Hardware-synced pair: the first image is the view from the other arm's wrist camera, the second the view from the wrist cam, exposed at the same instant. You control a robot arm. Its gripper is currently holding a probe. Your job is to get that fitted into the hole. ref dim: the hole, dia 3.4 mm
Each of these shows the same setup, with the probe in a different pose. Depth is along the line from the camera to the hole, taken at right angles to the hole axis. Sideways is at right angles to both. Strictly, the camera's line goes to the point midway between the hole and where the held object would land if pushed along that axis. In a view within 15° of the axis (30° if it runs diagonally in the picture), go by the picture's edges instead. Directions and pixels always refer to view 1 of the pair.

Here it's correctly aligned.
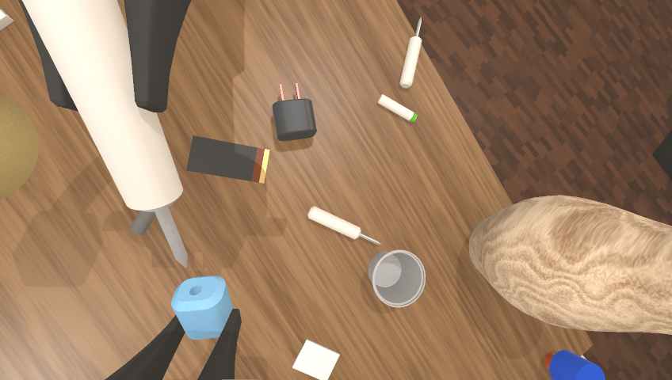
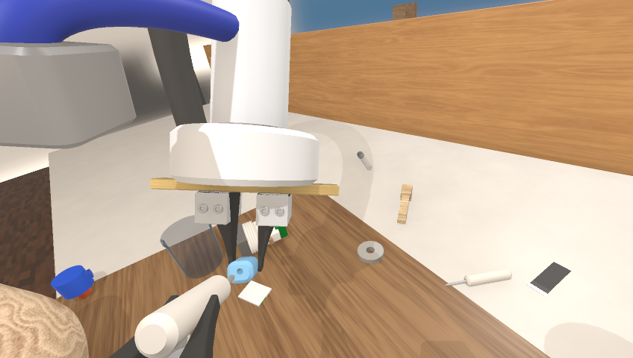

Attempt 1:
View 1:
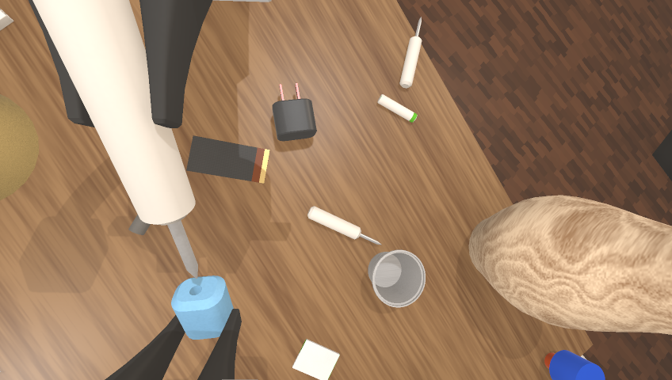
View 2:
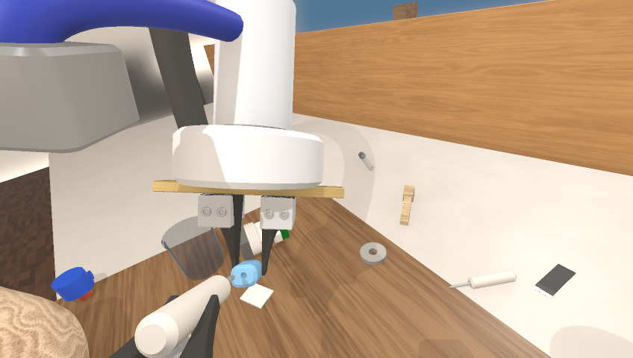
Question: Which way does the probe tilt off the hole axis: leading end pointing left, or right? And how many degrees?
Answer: 0.0 degrees
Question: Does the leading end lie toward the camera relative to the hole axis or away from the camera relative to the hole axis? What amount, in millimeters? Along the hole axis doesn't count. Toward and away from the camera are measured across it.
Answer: Toward, 3 mm
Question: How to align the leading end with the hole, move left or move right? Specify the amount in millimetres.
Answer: Left, 1 mm
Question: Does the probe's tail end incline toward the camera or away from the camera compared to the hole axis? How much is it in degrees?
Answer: 0.0 degrees
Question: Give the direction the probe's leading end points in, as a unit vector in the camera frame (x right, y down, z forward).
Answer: [-0.03, 0.82, 0.57]

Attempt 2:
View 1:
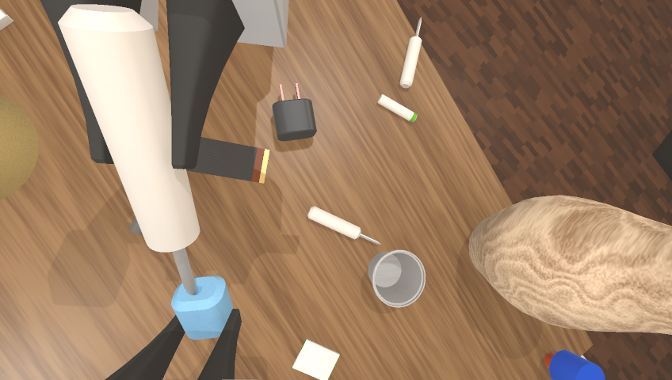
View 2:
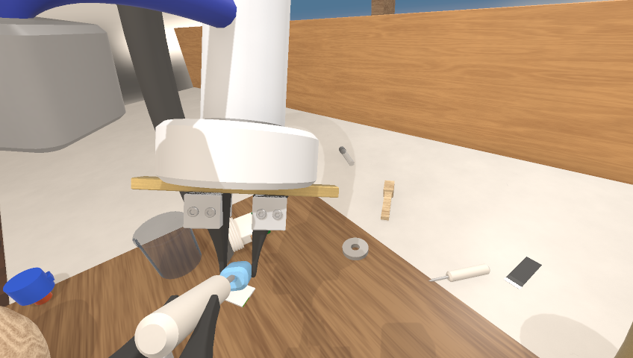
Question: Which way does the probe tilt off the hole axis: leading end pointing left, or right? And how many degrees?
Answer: Left, 3.5 degrees
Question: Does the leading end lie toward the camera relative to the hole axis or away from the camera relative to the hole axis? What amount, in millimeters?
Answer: Toward, 1 mm
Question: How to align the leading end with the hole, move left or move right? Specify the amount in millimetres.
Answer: Right, 1 mm
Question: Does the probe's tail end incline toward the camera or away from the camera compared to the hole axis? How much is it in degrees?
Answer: Toward, 4.4 degrees
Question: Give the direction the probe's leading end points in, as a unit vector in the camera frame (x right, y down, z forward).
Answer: [-0.12, 0.80, 0.59]

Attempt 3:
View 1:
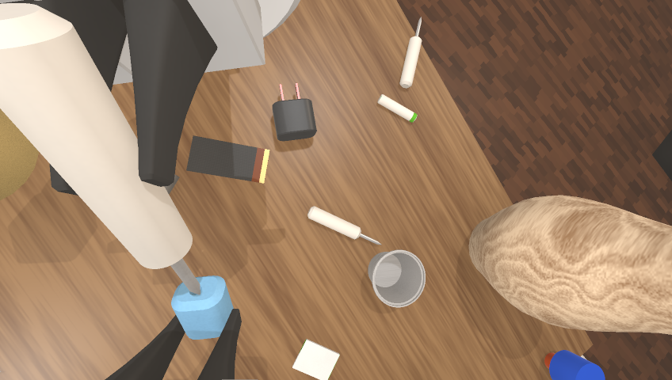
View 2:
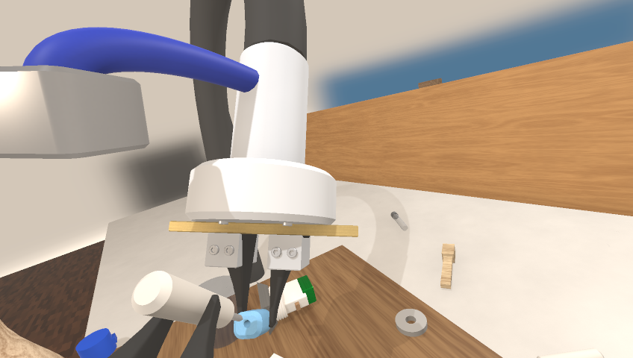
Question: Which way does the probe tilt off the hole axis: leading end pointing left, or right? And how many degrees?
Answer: Right, 6.0 degrees
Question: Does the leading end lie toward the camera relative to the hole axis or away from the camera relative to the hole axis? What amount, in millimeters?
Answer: Toward, 3 mm
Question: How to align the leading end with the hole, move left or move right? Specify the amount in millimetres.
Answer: 0 mm
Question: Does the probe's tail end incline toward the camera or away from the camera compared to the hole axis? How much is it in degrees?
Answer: Toward, 9.3 degrees
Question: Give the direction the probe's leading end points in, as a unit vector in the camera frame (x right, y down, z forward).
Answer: [-0.04, 0.69, 0.72]

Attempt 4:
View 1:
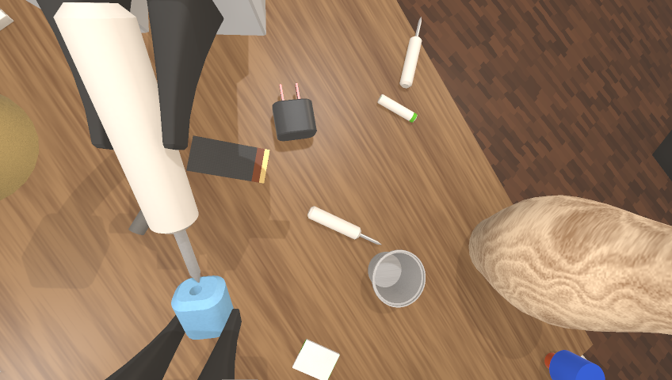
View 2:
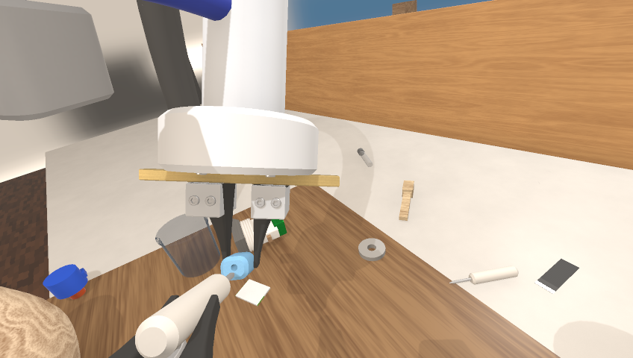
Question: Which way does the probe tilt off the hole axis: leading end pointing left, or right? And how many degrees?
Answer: Left, 0.6 degrees
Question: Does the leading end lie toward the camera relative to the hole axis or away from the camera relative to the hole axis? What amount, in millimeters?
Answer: Away, 2 mm
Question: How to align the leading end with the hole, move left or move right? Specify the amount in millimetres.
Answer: Left, 2 mm
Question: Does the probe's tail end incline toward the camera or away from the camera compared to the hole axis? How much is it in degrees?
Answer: Away, 1.5 degrees
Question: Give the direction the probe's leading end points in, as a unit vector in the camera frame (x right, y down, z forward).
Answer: [-0.02, 0.83, 0.55]
